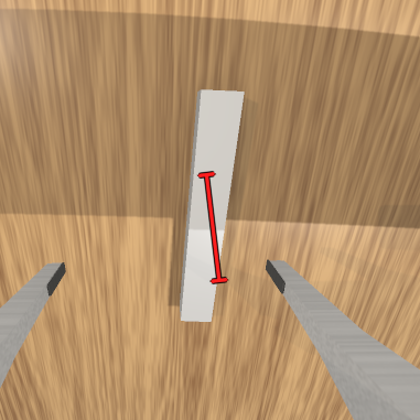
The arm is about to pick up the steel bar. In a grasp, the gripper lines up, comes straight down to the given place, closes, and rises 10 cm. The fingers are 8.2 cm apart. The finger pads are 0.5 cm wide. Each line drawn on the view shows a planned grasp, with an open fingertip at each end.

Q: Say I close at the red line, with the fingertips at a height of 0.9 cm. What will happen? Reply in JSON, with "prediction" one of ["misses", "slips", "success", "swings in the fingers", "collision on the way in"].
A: {"prediction": "collision on the way in"}
